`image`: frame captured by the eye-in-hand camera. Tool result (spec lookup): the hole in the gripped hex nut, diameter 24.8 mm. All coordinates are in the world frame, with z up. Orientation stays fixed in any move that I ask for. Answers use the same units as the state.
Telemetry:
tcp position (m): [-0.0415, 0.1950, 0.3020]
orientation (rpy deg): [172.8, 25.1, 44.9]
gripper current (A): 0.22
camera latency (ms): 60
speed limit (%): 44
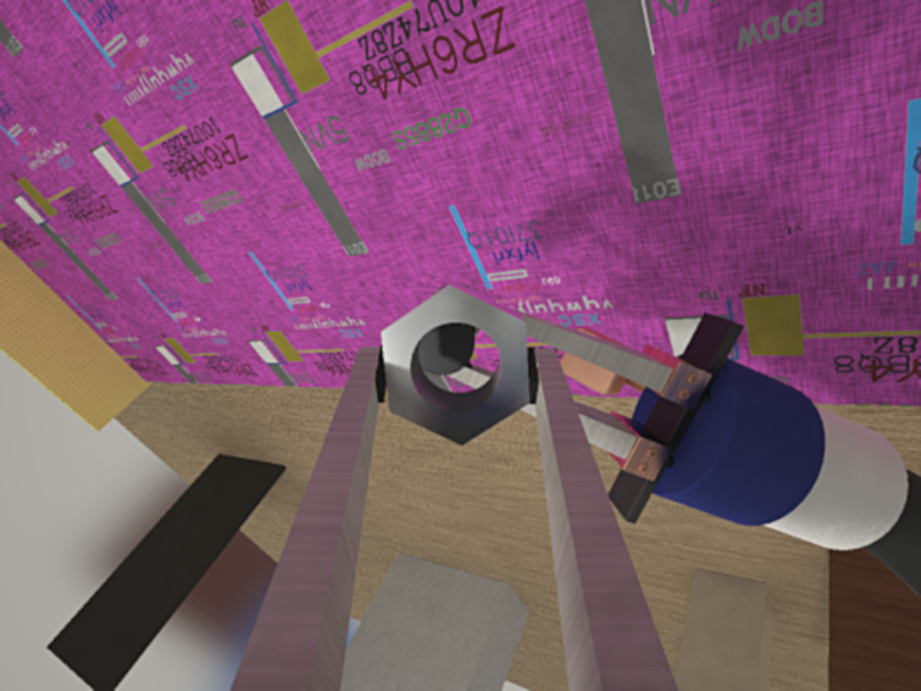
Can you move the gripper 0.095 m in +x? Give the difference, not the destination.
[0.0950, 0.0000, 0.0000]
